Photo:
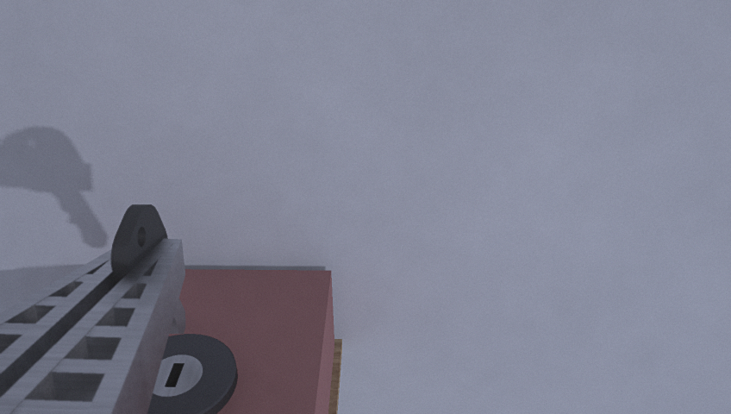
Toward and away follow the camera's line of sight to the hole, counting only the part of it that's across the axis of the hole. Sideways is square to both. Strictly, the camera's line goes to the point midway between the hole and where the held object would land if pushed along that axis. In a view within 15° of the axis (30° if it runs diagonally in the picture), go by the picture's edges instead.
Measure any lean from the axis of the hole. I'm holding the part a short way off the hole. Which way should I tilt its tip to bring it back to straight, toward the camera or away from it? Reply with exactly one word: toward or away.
toward

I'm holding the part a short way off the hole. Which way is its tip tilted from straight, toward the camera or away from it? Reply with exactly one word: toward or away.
away

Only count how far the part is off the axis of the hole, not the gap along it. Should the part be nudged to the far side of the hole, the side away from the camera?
No

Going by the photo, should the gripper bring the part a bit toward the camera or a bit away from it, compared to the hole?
A bit toward the camera, 7 mm.

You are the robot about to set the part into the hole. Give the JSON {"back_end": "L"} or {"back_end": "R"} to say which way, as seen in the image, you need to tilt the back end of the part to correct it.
{"back_end": "R"}

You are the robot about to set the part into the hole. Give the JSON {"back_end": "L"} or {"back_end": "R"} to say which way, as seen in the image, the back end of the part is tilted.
{"back_end": "L"}

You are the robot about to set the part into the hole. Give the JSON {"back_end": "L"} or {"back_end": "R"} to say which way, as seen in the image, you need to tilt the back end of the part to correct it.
{"back_end": "R"}

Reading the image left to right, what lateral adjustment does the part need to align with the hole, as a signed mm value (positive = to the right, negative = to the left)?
-4 mm

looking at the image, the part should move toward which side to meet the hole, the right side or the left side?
the left side

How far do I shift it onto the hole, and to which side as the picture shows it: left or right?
4 mm to the left
